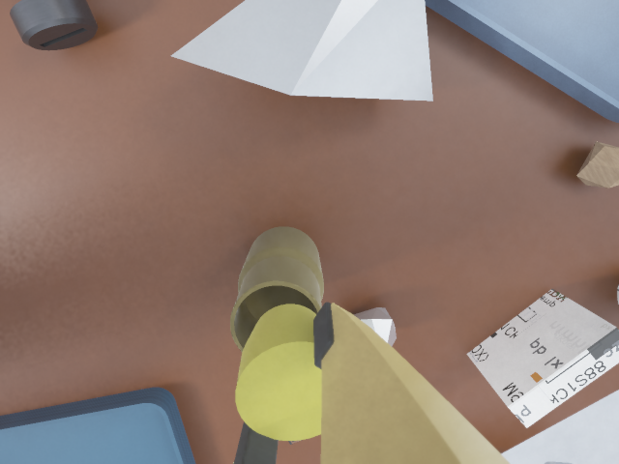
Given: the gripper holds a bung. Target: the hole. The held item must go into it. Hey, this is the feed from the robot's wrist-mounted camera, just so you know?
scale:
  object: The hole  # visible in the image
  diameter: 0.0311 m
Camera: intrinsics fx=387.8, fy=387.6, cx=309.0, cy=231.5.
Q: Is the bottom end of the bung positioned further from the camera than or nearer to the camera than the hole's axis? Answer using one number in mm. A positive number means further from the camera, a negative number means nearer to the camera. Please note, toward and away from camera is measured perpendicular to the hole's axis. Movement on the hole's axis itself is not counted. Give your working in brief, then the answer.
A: Leading end at (288, 334), hole at (277, 325)
Gap along the axis ≈ 10.7 mm
Pushed straight in, it lands at (289, 320)
Its miss has a component of 6.2 px nearer to the camera
Scale that way ≈ 2.52 px/mm
Offset = 6.2 / 2.52 = 2.5 mm
Answer: -2.5

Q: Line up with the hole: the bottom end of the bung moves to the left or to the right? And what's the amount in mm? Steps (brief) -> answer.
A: Leading end at (288, 334), hole at (277, 325)
Gap along the axis ≈ 10.7 mm
Pushed straight in, it lands at (289, 320)
Its miss has a component of 11.7 px to the right
Scale that way ≈ 2.76 px/mm
Offset = 11.7 / 2.76 = 4.2 mm
Answer: Left, 4.2 mm

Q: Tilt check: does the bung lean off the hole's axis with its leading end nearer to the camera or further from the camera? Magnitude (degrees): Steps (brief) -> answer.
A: If it were straight, the bung would be seen about 29° from end-on
It's seen about 34° from end-on
Its tail end leans 34 - 29 = 5° further from the camera, so its leading end points nearer to the camera
Answer: Nearer, 5 degrees

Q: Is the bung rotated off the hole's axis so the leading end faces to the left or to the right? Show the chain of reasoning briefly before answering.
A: Leading end at (288, 334)
20 mm back along its center line: (294, 374)
If it were straight, that would be at (287, 370)
The difference has a component of 7.3 px to the right
At about 3.5 px/mm, that's 7.3 / 3.5 = 2.1 mm
Its tail end leans asin(2.1 / 20) = 6° that way, so its leading end points to the left
Answer: Left
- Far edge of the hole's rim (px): (274, 363)
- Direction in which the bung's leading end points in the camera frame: [-0.13, -0.32, 0.94]
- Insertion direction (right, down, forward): [-0.03, -0.24, 0.97]
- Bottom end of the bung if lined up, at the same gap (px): (275, 340)
